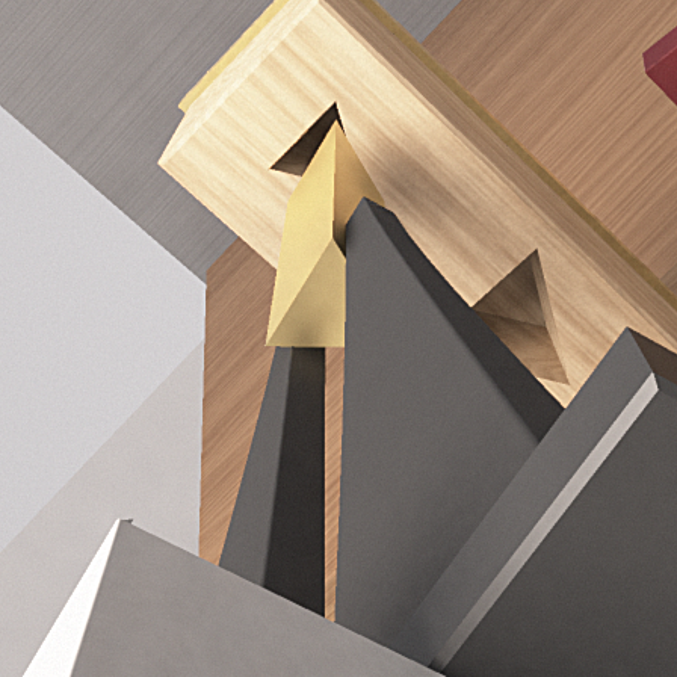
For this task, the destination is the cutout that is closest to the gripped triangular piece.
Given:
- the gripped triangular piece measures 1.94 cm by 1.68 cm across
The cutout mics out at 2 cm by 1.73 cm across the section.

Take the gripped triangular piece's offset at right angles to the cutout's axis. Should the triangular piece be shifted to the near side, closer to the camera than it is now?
Yes

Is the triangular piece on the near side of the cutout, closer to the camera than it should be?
No

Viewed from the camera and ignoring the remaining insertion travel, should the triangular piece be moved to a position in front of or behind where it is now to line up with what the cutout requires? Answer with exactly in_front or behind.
in_front

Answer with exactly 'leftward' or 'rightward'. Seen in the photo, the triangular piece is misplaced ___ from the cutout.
rightward

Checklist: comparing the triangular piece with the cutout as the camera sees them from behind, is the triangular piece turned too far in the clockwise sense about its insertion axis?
No

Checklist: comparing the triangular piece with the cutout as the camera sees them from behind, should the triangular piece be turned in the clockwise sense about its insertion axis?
Yes

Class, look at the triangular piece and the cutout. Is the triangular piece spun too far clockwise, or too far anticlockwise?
anticlockwise
